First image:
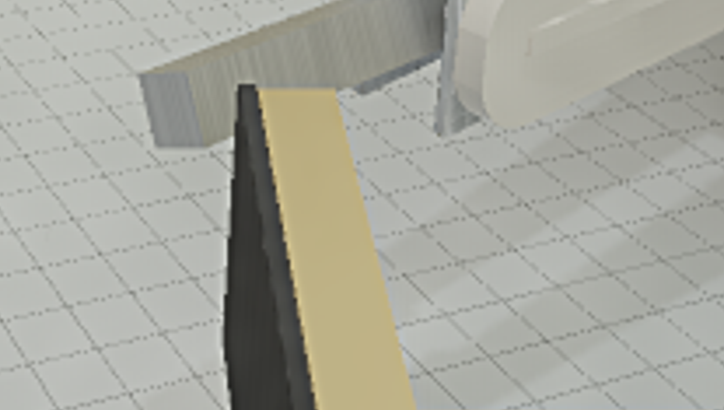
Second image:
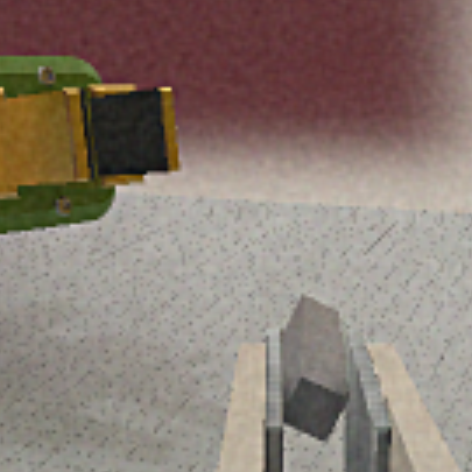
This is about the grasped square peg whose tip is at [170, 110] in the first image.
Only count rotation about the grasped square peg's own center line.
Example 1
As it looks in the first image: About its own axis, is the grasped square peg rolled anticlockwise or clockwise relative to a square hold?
Anticlockwise
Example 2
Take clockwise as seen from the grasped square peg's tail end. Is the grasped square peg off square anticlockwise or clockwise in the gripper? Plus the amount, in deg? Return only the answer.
25 degrees clockwise
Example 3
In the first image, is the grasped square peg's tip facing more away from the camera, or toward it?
Toward
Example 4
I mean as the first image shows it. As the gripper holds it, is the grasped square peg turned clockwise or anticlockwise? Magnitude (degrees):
25 degrees anticlockwise
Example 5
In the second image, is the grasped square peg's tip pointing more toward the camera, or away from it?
Away
